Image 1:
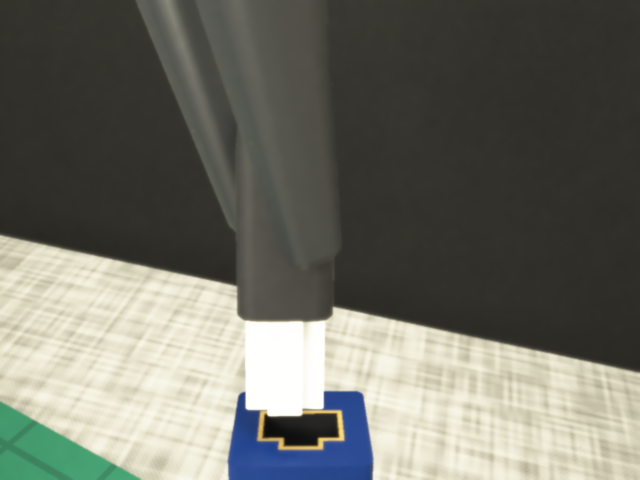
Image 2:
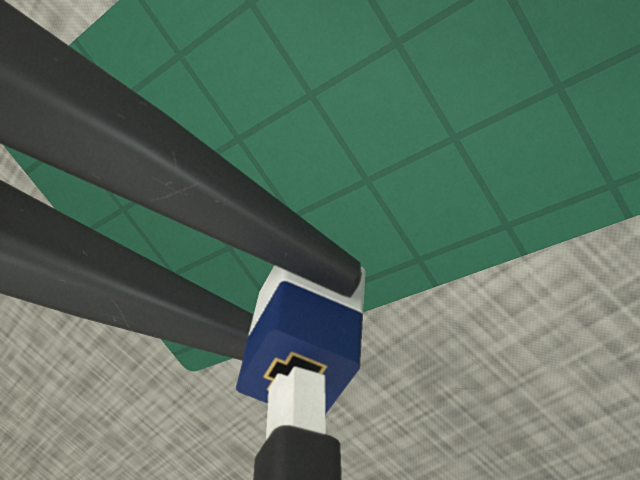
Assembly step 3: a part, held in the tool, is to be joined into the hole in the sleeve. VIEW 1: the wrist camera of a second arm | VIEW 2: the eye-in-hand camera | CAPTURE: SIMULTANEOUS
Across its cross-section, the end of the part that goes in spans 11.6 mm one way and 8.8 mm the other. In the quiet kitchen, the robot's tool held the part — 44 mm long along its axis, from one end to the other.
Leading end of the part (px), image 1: [284, 400]
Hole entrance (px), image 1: [300, 425]
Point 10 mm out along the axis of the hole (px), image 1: [300, 369]
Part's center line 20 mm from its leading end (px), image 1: [285, 277]
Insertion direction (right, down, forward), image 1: [-0.01, 0.95, 0.32]
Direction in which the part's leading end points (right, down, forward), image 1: [-0.01, 0.98, 0.21]
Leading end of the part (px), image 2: [298, 387]
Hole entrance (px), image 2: [296, 378]
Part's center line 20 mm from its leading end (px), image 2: [296, 472]
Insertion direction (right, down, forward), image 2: [0.09, -0.58, 0.81]
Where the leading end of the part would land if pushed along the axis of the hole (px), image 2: [300, 370]
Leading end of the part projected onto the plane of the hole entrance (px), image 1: [285, 425]
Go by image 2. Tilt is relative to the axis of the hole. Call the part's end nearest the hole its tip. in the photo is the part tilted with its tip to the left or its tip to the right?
left
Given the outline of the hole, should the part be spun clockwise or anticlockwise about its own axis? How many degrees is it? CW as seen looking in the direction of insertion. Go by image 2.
Clockwise, 1°
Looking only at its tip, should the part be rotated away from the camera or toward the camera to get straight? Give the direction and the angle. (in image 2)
Away from the camera, 2°
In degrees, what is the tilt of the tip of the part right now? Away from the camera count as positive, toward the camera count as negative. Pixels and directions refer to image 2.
-2°
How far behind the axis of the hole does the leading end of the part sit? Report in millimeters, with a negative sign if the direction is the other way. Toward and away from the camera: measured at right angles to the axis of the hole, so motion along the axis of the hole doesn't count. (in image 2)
-2.4
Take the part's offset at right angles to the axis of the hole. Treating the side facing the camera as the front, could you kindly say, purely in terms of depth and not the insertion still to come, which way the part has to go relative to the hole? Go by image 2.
Toward the back
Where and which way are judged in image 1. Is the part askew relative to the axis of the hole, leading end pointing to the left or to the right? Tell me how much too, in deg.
Left, 1°
